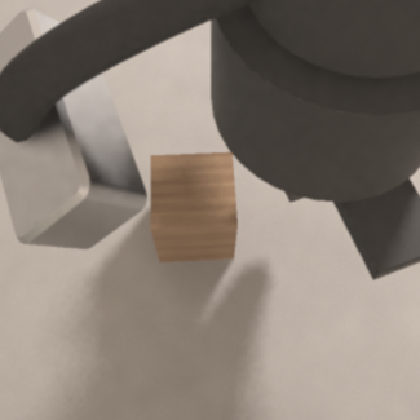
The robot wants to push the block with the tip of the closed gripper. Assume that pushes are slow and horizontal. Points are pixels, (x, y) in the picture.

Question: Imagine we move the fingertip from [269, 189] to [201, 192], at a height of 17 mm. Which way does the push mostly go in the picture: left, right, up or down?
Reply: left

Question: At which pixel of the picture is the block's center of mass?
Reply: [194, 209]

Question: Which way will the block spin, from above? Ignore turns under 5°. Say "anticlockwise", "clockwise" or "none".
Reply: anticlockwise
